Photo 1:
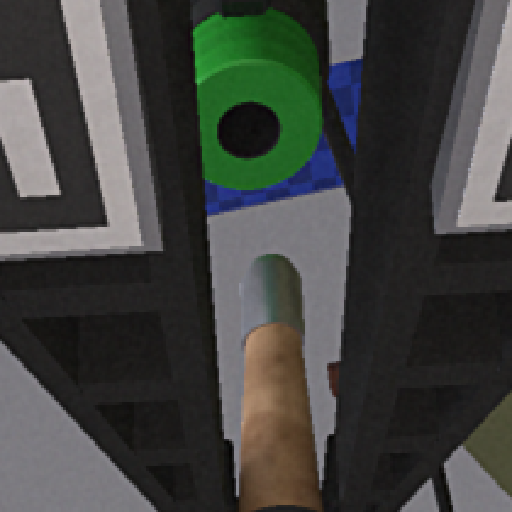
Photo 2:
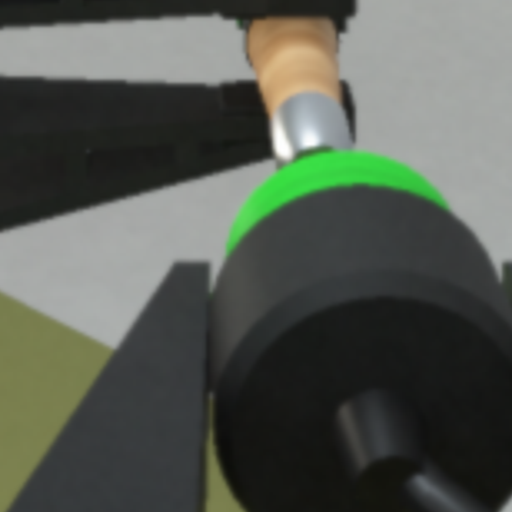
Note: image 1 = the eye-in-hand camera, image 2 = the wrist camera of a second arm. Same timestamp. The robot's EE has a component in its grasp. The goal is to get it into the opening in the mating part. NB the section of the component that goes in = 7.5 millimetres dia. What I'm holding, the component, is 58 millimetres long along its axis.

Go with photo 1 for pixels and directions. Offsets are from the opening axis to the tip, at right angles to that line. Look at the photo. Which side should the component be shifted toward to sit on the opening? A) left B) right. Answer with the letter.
A
